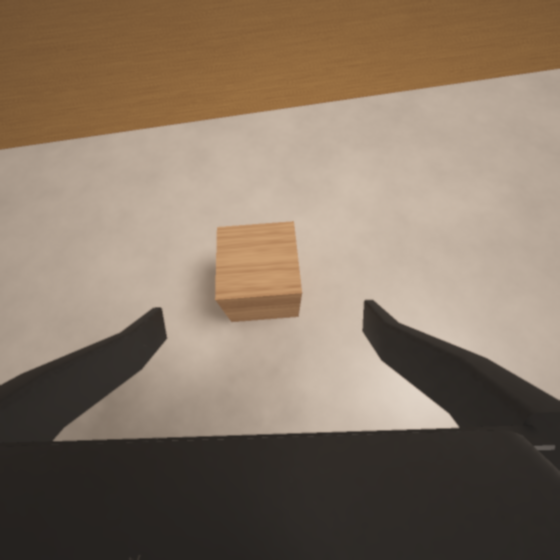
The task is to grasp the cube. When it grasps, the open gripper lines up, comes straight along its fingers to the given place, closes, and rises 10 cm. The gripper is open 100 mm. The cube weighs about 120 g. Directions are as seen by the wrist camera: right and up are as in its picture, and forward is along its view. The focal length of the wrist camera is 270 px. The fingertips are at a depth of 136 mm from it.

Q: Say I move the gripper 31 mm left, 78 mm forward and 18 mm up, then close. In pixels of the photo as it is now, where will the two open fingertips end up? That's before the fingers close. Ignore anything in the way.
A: (168, 285) and (293, 280)

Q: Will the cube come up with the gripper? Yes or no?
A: No
